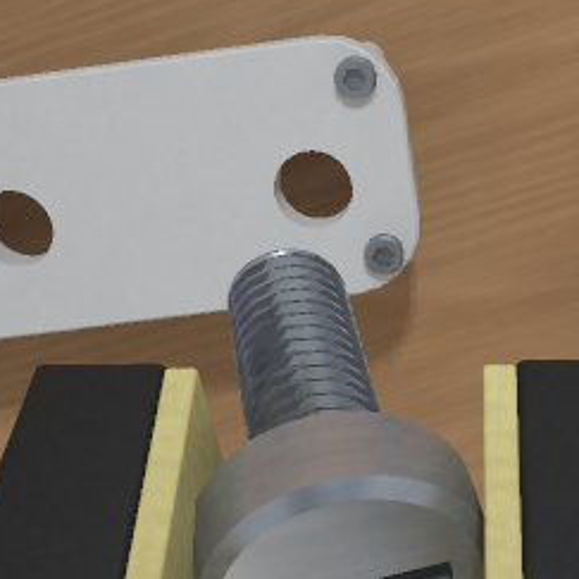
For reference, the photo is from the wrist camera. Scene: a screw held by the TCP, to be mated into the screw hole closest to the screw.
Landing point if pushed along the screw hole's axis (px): [360, 136]
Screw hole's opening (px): [313, 189]
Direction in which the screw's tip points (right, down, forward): [-0.23, -0.62, 0.75]
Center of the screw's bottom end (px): [286, 296]
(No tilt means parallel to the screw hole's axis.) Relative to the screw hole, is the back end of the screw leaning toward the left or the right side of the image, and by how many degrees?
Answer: Toward the right side, 14 degrees
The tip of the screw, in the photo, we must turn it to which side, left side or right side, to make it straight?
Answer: right
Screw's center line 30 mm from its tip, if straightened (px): [216, 446]
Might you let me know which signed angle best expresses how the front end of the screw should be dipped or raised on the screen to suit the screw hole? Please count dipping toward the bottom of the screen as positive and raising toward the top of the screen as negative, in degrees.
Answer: +18°
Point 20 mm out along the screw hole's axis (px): [293, 226]
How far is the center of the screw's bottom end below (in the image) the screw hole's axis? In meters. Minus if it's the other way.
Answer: -0.007
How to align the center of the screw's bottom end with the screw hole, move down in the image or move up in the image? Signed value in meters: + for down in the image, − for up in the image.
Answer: 0.007
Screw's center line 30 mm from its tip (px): [344, 561]
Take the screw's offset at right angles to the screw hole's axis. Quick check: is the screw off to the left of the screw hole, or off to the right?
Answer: It's off to the right.
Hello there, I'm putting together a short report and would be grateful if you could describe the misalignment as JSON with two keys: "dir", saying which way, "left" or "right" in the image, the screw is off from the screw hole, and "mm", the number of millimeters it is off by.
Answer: {"dir": "right", "mm": 7}
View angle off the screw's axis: 35°
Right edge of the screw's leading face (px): [343, 288]
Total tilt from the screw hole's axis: 23°
